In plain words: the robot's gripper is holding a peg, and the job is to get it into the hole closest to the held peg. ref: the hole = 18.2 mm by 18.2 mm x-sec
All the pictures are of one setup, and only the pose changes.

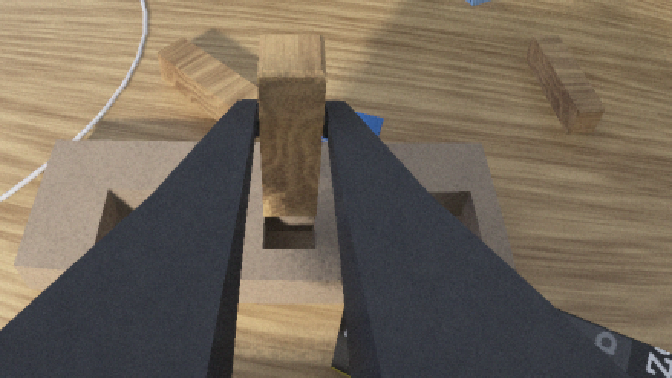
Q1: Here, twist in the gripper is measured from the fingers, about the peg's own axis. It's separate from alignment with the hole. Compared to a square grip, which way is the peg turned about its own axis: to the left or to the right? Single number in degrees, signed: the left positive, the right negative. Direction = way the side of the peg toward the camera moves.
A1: 0
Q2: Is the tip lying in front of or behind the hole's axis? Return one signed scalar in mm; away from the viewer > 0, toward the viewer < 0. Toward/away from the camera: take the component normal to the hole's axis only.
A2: 0
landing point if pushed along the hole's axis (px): [289, 227]

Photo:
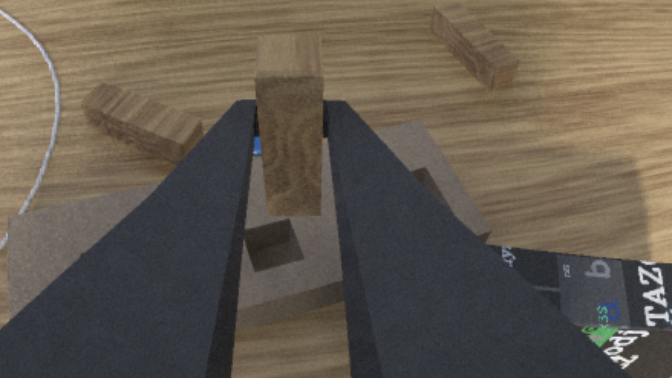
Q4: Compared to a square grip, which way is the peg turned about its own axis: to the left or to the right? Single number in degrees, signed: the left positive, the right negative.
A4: 0
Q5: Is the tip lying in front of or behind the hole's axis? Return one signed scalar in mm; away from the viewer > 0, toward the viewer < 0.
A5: +3
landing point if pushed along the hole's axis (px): [293, 236]

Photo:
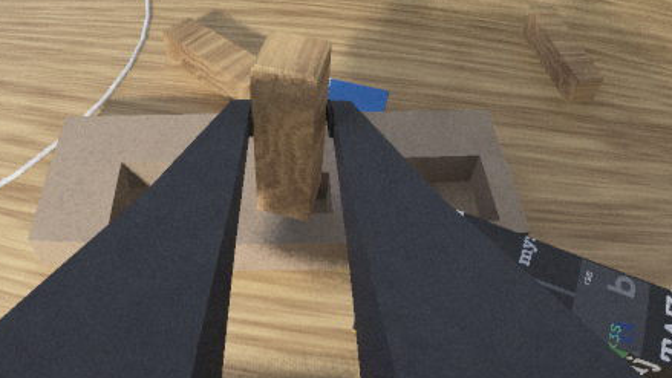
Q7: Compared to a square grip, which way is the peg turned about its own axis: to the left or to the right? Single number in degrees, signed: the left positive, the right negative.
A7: +16
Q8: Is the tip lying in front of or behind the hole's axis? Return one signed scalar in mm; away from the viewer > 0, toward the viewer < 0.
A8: -11
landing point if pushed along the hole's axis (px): [289, 217]

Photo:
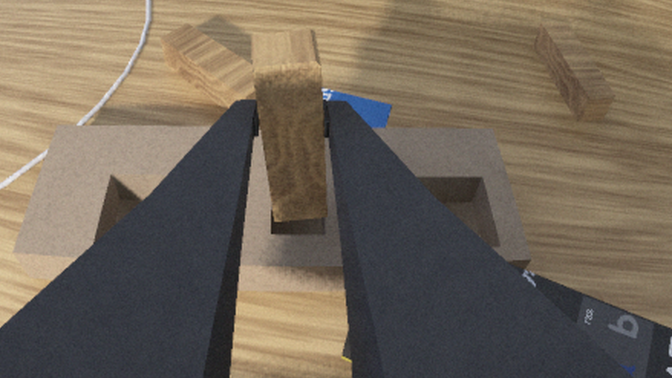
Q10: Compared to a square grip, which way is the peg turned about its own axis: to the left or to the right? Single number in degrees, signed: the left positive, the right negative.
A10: -4
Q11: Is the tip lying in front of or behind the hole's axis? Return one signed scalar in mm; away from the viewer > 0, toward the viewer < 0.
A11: -3
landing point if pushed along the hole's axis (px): [298, 219]

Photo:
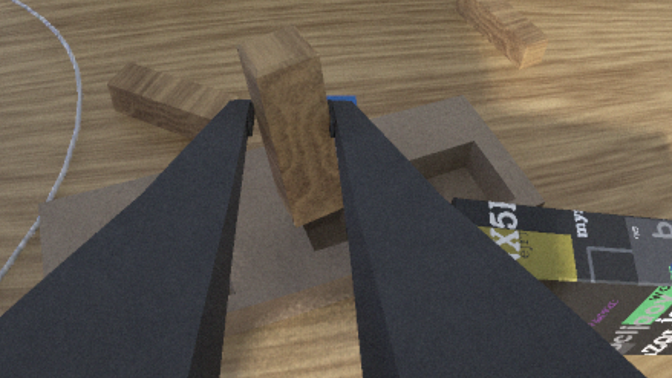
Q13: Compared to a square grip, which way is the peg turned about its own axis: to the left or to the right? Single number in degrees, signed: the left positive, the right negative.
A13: -21
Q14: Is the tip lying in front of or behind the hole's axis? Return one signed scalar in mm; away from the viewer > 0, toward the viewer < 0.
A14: -1
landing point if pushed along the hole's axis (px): [309, 223]
